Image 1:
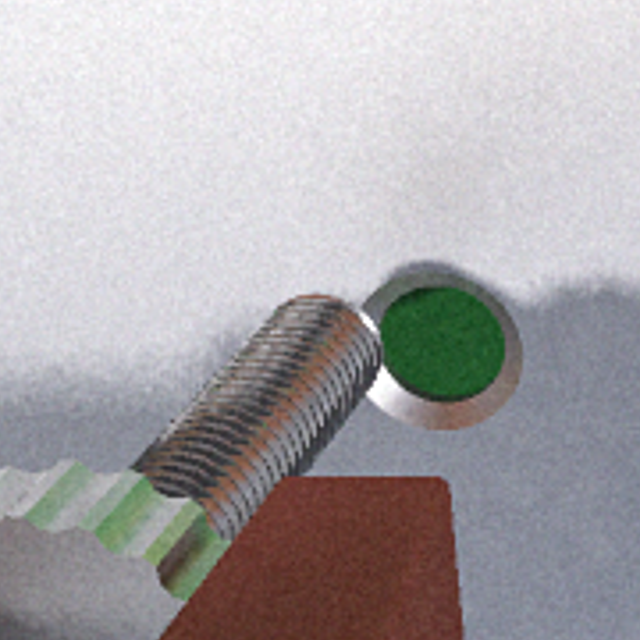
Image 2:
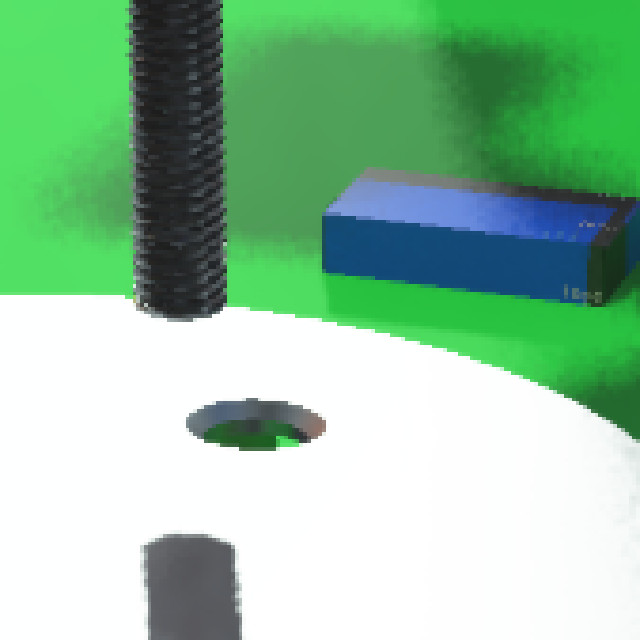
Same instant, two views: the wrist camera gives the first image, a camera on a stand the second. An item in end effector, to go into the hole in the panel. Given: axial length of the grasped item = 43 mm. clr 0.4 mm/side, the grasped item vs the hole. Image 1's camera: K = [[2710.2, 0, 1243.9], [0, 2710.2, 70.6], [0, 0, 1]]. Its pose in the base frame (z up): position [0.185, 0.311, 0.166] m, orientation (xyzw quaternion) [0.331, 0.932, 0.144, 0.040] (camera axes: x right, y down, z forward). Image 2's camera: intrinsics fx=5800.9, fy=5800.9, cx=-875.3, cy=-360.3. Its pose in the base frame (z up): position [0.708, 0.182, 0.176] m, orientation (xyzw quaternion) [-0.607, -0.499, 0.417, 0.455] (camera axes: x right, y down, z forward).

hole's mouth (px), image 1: [436, 352]
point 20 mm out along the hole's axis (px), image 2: [253, 197]
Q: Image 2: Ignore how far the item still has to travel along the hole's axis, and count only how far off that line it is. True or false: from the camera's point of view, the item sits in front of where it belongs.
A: True
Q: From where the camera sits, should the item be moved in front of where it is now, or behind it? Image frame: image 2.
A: behind
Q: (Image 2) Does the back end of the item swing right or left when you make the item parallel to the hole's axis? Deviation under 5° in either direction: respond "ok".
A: ok
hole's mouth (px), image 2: [255, 424]
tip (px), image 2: [180, 305]
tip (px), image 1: [323, 347]
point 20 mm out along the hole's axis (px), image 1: [350, 480]
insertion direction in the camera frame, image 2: [0.05, 0.97, 0.24]
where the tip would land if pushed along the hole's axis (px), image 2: [181, 431]
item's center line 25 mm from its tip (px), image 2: [175, 19]
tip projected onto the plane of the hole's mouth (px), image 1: [373, 283]
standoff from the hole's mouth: 11.1 mm
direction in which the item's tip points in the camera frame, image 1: [0.00, -0.29, 0.96]
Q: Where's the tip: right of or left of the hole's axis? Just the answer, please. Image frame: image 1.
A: left
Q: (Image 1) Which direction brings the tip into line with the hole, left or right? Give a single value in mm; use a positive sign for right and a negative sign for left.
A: +3.8
